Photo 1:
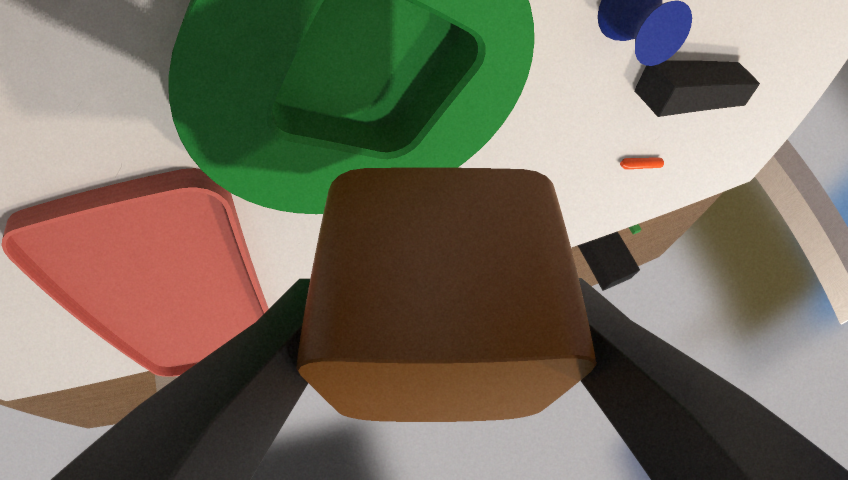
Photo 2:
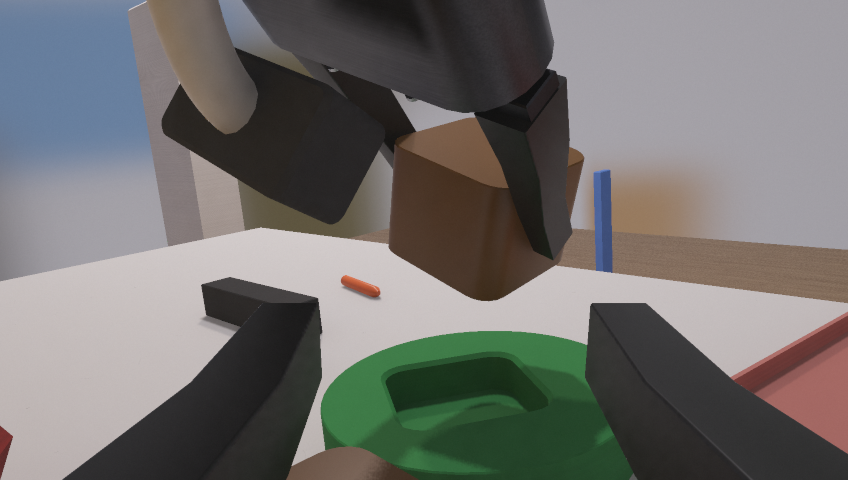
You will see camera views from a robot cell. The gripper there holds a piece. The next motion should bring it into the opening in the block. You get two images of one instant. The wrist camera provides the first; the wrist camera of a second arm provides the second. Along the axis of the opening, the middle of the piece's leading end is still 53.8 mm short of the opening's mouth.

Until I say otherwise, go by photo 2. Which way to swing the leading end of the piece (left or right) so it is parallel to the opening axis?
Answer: right
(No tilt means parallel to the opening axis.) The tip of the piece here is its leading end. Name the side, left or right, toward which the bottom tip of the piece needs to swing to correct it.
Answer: right
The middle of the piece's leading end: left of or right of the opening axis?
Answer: right
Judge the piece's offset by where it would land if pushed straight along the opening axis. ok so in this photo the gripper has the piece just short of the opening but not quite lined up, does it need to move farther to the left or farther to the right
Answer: farther to the left
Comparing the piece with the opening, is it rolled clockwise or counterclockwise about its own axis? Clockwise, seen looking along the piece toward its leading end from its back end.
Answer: counterclockwise
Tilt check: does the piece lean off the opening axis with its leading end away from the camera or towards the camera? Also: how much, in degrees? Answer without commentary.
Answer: away, 18°
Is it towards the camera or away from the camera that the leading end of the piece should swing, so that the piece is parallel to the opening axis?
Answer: towards
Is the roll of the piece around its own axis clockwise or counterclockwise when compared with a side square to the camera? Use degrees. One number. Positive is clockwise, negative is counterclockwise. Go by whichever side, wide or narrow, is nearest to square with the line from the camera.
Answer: 35
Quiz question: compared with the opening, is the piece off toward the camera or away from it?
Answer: Away from it
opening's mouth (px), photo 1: (377, 84)
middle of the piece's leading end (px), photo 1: (440, 240)
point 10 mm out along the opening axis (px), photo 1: (385, 101)
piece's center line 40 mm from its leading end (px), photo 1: (443, 374)
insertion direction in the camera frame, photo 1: [-0.33, -0.82, 0.46]
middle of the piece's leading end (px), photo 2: (475, 251)
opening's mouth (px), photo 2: (461, 385)
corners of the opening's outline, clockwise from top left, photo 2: (381, 370), (505, 350), (557, 403), (405, 432)
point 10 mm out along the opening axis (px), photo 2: (460, 363)
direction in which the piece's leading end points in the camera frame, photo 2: [-0.09, 0.86, 0.50]
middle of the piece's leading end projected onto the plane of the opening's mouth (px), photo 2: (483, 368)
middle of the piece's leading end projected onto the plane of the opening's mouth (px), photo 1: (389, 121)
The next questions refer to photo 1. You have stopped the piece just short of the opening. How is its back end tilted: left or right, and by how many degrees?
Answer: Left, 17°
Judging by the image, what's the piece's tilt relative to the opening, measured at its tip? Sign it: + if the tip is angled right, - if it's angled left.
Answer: 17°
